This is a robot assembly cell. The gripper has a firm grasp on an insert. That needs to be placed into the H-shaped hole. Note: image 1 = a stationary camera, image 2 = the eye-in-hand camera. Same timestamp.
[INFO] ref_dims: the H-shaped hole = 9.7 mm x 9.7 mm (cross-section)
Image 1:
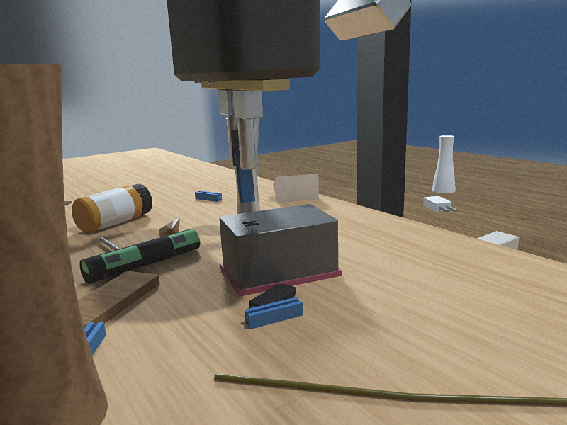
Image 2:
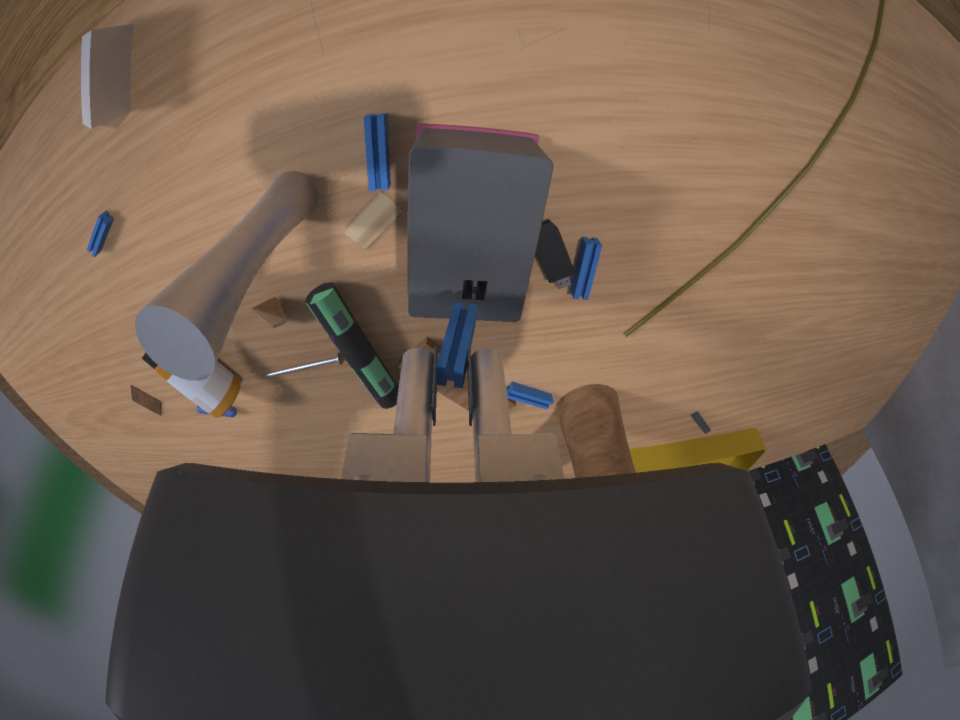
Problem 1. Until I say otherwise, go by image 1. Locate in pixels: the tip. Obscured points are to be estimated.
(247, 201)
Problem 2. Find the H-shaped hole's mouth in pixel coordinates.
(250, 223)
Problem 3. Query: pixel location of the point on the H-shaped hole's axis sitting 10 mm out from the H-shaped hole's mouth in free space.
(249, 209)
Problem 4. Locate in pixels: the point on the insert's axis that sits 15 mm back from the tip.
(245, 180)
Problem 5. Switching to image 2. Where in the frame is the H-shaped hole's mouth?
(474, 290)
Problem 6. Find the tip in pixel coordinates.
(465, 312)
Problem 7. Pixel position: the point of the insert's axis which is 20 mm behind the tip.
(456, 347)
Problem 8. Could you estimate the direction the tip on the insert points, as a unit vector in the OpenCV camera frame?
[0.12, -0.69, 0.71]
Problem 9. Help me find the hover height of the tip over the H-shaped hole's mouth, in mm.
15.0 mm
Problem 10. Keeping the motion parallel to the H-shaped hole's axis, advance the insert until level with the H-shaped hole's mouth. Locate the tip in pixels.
(464, 290)
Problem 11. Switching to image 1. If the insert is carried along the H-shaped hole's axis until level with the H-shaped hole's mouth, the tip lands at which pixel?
(248, 222)
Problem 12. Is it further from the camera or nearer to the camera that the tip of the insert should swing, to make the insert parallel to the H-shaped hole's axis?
further
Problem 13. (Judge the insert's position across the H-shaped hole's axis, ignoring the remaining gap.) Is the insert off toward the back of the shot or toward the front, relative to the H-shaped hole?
Toward the back
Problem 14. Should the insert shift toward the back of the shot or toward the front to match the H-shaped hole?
Toward the front
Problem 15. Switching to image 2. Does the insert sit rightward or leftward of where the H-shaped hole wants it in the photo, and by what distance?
Leftward, 3.9 mm
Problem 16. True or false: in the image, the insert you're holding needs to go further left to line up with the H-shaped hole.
False
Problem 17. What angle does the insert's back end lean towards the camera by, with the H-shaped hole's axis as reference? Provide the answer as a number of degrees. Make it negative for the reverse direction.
2
